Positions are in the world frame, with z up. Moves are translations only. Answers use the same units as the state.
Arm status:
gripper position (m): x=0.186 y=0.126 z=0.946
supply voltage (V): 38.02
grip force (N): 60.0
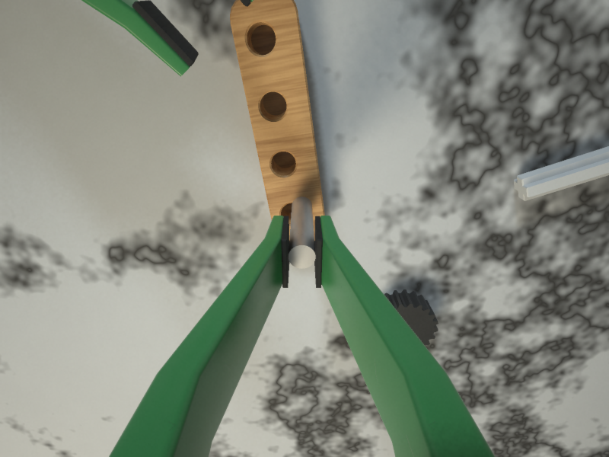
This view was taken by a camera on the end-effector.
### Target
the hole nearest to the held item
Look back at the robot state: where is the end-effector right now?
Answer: x=0.186 y=0.126 z=0.946
